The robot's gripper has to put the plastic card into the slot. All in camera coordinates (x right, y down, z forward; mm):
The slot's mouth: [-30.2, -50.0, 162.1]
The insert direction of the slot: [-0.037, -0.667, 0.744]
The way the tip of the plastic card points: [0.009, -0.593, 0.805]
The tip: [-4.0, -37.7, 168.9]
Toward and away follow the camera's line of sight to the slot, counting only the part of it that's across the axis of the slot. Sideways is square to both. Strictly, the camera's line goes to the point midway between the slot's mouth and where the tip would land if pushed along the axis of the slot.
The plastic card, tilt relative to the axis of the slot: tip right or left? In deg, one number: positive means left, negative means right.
-3

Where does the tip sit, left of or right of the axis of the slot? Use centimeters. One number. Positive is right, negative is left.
2.8

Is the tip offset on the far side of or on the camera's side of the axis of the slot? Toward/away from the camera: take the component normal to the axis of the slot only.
far side

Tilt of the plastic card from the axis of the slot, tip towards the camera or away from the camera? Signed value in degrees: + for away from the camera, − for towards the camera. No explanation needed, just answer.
5
